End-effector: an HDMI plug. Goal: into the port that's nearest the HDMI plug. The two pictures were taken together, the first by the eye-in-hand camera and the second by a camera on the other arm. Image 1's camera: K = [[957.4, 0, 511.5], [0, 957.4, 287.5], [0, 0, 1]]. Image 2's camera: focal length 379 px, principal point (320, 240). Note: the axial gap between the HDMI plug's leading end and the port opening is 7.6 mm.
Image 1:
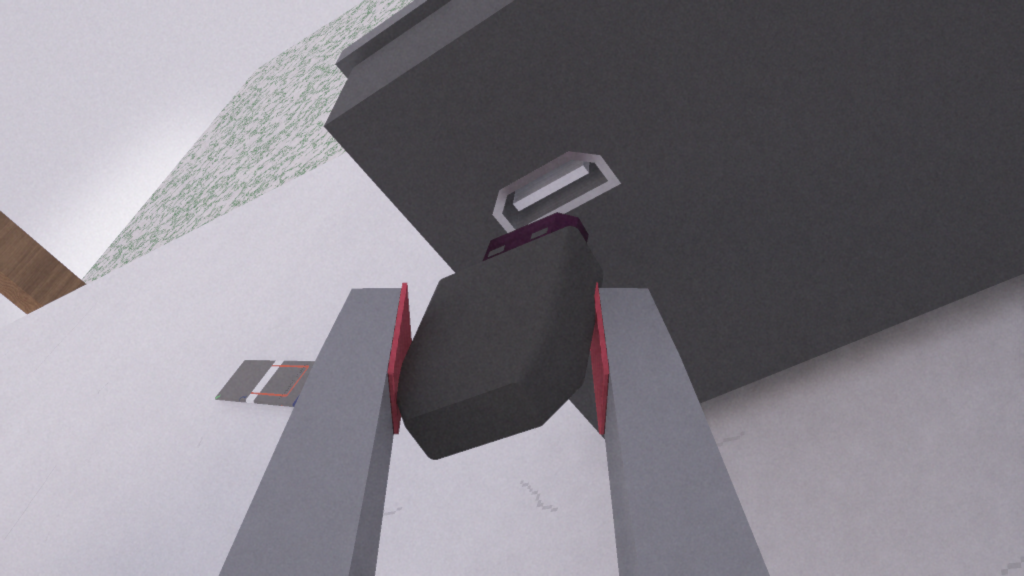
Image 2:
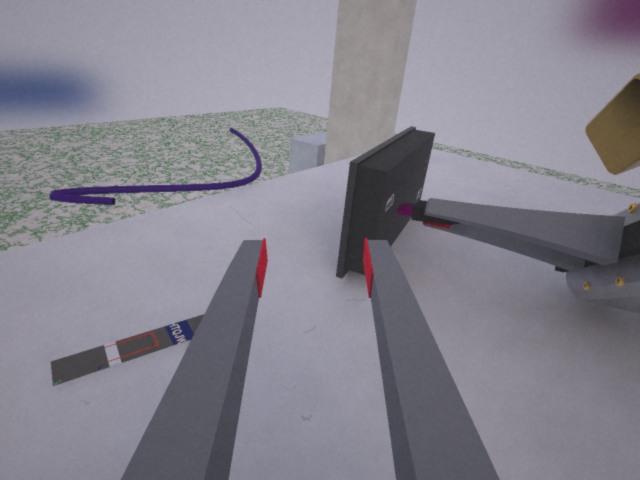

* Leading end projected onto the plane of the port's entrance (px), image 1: (536, 206)
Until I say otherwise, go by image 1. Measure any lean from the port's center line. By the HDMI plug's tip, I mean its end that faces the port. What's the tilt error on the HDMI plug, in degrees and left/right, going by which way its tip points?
5° right
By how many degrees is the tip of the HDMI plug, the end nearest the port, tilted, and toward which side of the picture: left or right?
5° to the right
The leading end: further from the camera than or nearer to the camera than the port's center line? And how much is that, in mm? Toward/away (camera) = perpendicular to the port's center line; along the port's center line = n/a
2 mm further
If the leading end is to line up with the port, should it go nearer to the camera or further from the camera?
Nearer
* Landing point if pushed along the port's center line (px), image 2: (388, 204)
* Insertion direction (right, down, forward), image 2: [-0.90, -0.27, 0.35]
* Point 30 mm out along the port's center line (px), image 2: (439, 213)
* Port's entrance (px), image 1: (549, 192)
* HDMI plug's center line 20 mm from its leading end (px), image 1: (502, 330)
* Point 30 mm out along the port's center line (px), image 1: (532, 343)
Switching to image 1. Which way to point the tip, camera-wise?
Toward the camera.
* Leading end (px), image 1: (532, 239)
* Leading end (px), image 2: (400, 207)
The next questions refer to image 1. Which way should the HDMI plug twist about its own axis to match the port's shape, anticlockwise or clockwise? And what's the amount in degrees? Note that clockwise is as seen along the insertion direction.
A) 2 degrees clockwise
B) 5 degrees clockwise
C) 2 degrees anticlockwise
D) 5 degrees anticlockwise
D
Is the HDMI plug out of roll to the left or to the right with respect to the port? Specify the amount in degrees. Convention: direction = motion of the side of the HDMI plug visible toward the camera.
5 degrees right
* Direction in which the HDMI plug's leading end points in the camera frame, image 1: [0.18, -0.54, 0.82]
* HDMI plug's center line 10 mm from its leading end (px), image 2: (417, 209)
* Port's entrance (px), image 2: (390, 202)
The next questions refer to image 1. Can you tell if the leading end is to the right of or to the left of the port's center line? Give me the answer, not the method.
Left
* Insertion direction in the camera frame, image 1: [0.09, -0.62, 0.78]
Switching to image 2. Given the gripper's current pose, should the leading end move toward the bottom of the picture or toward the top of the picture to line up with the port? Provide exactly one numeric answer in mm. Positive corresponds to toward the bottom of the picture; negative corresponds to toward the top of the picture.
-2
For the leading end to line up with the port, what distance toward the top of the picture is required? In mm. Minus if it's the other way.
2
